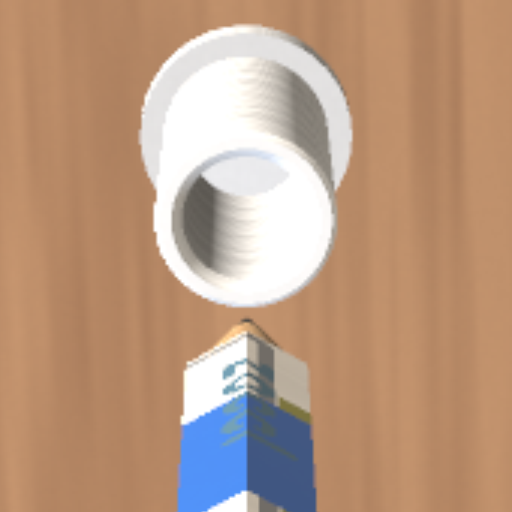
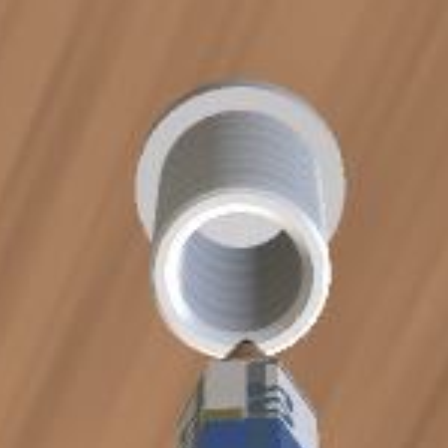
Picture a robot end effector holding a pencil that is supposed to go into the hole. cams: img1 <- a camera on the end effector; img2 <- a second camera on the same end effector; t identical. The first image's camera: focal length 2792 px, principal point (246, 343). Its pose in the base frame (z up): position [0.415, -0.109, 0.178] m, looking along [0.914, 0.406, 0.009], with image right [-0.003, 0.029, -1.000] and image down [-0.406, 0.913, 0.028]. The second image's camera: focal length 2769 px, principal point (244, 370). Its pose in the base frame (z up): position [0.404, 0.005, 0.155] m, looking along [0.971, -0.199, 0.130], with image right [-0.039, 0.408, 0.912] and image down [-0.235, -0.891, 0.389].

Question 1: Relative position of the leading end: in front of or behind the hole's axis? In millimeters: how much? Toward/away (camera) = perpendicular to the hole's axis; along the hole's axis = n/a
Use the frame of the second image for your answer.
1.2 mm in front
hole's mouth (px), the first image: (246, 221)
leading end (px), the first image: (246, 324)
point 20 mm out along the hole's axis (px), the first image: (246, 301)
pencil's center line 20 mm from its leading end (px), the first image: (246, 424)
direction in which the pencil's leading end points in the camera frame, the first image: [0.00, -0.32, 0.95]
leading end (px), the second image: (246, 344)
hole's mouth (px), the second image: (239, 275)
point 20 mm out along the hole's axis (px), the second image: (238, 357)
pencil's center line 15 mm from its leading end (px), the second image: (246, 416)
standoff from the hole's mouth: 21.0 mm
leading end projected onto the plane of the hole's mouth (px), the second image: (246, 260)
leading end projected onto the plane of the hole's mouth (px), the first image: (246, 238)

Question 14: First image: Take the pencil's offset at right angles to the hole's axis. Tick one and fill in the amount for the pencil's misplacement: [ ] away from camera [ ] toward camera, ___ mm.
Away from camera, 1.3 mm

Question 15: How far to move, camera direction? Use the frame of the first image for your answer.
1.3 mm toward the camera.
